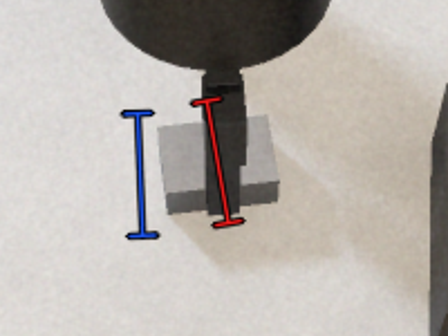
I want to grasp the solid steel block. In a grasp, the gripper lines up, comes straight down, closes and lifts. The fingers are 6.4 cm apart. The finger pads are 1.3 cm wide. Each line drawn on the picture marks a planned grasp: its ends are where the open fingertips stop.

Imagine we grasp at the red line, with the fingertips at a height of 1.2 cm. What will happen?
It's held firmly, and lifts cleanly.
